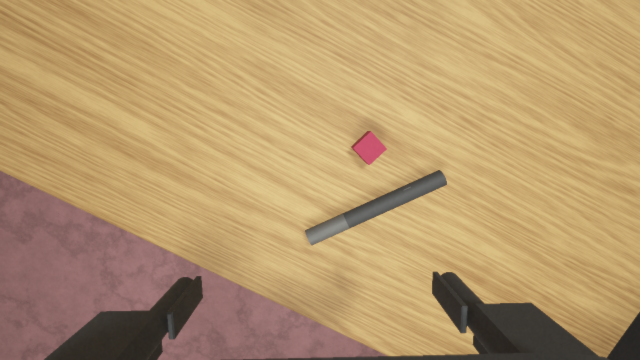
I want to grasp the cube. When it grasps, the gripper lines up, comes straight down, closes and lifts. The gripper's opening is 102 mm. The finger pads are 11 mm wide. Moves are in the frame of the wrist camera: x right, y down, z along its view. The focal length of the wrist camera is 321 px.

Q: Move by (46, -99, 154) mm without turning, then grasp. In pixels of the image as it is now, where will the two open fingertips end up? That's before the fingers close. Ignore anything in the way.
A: (313, 123) and (424, 122)

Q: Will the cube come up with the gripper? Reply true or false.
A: false

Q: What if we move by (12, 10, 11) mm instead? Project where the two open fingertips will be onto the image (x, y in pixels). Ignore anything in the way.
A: (237, 298) and (449, 294)

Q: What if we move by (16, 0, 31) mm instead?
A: (253, 267) and (441, 264)

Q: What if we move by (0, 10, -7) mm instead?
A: (196, 315) and (437, 310)

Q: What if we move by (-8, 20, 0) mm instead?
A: (183, 332) and (413, 327)
